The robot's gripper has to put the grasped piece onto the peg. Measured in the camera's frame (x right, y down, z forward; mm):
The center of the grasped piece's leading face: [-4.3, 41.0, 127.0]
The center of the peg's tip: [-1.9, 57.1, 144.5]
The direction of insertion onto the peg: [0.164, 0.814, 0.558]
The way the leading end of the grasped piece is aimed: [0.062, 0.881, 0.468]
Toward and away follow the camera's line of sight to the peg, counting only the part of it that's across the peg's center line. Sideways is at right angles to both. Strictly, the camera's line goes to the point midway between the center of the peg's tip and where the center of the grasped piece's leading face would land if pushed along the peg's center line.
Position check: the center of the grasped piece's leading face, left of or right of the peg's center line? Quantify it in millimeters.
0.1 mm right
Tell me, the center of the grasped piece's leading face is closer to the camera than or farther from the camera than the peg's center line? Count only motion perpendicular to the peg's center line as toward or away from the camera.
closer
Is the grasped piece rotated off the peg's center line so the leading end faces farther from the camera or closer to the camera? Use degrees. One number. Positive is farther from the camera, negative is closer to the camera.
-5
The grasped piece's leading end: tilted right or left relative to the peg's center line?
left
